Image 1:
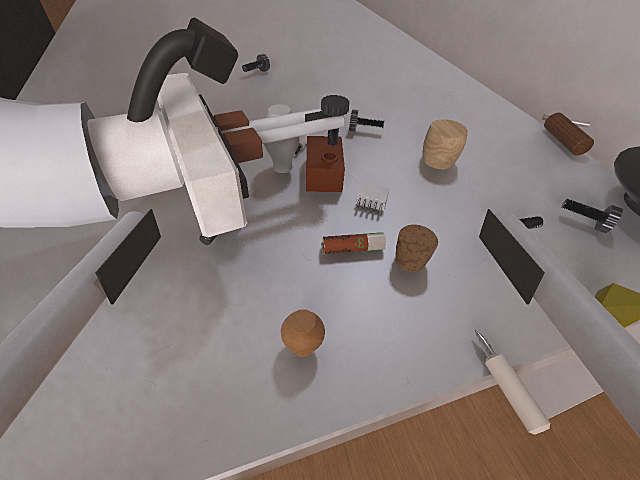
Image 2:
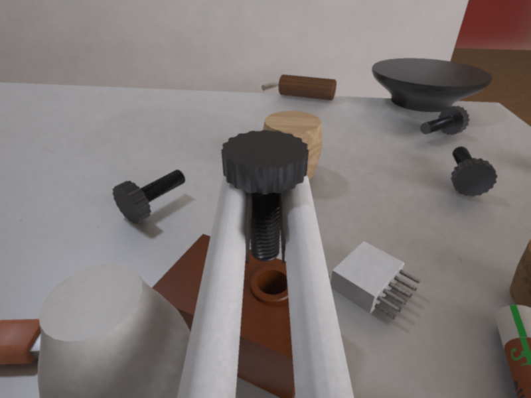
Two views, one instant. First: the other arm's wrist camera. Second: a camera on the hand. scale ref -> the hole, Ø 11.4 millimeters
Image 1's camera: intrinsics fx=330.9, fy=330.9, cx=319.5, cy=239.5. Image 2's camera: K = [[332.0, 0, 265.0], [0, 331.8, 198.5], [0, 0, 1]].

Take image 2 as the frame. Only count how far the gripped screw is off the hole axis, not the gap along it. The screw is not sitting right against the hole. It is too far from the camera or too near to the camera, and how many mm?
Too far from the camera, by 3.4 mm.
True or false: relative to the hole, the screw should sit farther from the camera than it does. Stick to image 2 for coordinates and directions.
False
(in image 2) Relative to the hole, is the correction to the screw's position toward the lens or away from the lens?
Toward the lens
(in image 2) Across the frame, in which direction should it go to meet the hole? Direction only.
right
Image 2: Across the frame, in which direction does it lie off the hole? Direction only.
left
